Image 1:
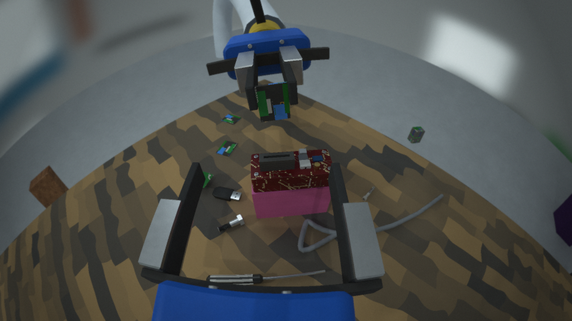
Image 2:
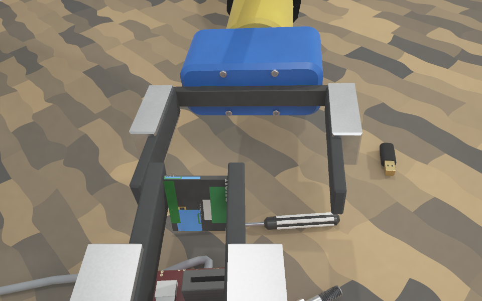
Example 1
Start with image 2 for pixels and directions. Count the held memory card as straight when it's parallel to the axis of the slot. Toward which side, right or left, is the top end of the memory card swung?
right
